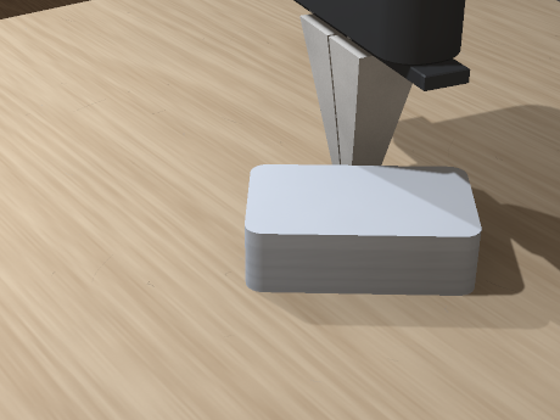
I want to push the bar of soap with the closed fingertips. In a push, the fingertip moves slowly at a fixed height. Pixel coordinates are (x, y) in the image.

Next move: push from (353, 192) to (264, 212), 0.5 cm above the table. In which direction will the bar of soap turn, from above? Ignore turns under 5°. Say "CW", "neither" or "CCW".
CCW
